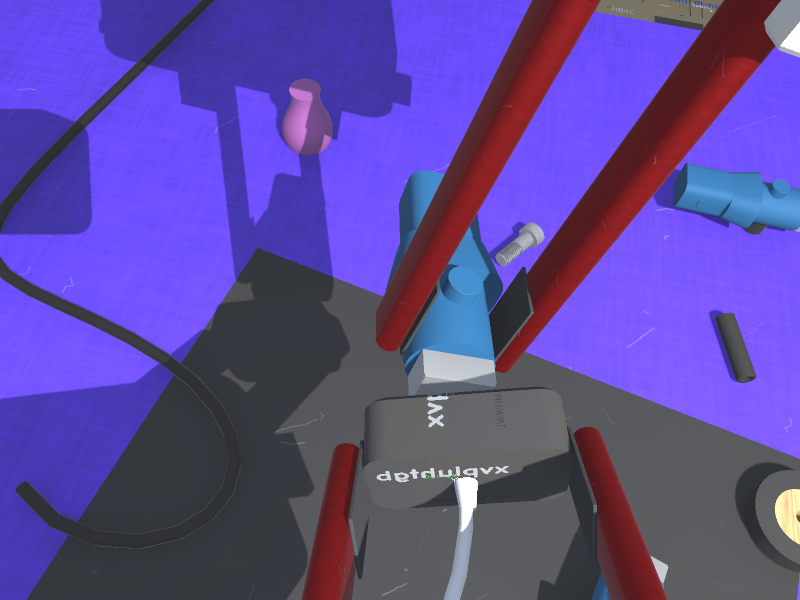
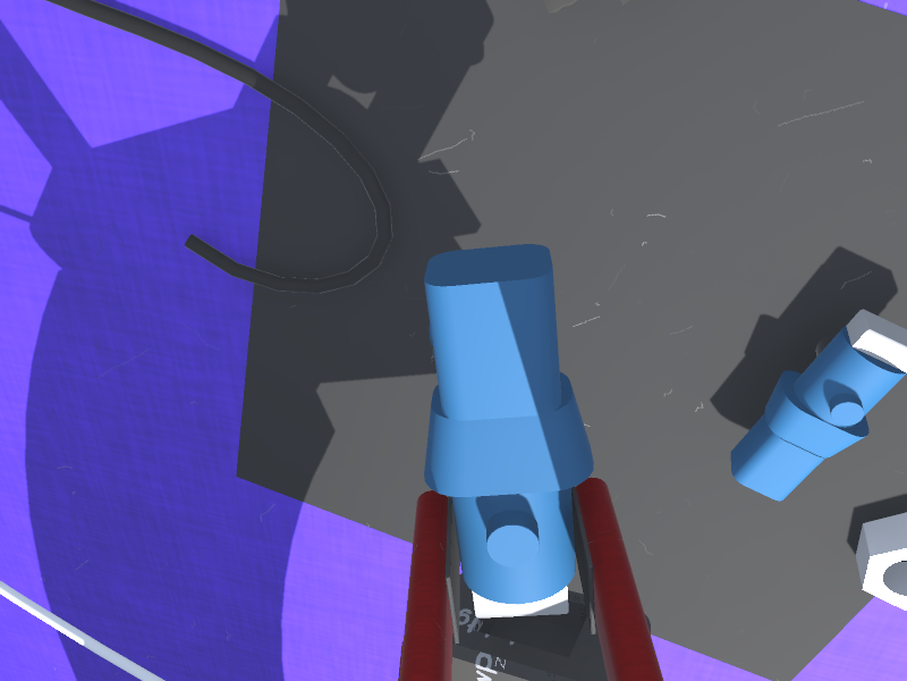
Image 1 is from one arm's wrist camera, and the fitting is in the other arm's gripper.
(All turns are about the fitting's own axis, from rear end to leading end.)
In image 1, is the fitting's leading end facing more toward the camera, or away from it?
Toward
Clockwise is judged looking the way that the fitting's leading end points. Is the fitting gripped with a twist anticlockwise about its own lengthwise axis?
No
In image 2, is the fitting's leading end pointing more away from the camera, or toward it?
Away
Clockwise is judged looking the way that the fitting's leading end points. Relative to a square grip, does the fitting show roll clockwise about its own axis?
Yes
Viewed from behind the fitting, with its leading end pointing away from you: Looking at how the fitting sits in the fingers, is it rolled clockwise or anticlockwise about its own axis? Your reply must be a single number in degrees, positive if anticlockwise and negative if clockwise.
-2
